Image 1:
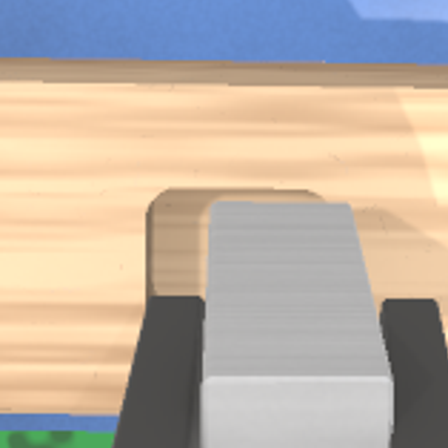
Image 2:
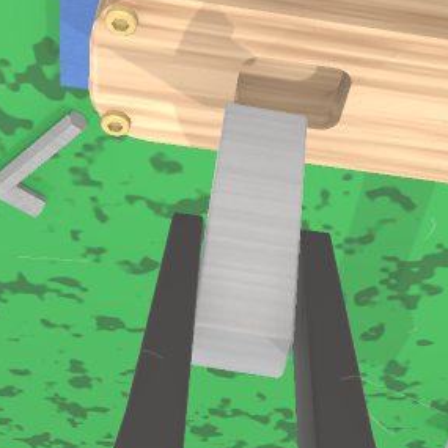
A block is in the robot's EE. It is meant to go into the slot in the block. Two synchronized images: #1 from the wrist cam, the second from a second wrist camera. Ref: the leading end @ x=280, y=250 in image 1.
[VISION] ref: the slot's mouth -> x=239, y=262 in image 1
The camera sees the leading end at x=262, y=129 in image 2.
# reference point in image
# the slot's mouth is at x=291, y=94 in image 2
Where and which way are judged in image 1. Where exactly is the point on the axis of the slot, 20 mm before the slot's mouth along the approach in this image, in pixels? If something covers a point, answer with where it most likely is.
x=232, y=312

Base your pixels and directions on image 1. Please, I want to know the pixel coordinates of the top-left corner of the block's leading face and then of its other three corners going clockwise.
x=209, y=200, x=352, y=201, x=349, y=299, x=209, y=299

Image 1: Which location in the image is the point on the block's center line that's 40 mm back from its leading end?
x=293, y=402

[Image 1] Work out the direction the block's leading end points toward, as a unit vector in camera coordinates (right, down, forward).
[-0.05, -0.28, 0.96]

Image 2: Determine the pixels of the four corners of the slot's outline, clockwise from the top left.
x=242, y=54, x=355, y=71, x=335, y=132, x=230, y=117

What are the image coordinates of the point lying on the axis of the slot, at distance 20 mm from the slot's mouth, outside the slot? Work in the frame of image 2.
x=287, y=177

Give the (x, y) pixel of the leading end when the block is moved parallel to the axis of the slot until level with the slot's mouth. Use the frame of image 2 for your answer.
x=264, y=102

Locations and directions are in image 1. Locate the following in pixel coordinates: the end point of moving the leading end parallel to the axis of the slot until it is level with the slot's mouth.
x=281, y=235

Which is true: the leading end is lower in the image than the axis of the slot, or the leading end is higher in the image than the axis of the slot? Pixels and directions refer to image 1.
higher

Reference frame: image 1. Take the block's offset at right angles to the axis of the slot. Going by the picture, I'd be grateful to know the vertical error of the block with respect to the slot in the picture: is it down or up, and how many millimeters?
Up, 3.0 mm

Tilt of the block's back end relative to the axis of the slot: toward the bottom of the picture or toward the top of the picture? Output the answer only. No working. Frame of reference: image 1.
down

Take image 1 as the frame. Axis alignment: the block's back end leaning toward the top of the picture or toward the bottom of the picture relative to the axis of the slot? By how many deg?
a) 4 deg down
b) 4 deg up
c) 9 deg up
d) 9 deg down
a

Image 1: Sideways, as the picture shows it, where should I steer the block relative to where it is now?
Further left

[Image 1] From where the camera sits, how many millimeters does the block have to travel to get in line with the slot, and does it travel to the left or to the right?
4.6 mm, to the left

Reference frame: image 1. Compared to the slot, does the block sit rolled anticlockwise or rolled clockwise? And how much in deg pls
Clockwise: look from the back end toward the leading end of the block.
0 deg

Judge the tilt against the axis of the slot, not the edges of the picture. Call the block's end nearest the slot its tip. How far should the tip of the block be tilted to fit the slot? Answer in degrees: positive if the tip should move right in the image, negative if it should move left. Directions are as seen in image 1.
+2°

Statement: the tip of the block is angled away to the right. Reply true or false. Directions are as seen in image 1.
false
